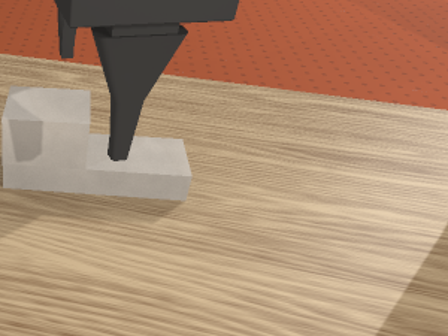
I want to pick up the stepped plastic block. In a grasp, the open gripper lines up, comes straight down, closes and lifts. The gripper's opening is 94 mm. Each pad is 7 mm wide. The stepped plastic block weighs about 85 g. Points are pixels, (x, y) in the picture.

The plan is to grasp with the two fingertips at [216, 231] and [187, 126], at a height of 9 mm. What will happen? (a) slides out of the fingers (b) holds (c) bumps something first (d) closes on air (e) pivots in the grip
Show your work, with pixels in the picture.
Way in: clear.
Between the pads: nothing. They close 4 mm to the side of it.
Answer: d
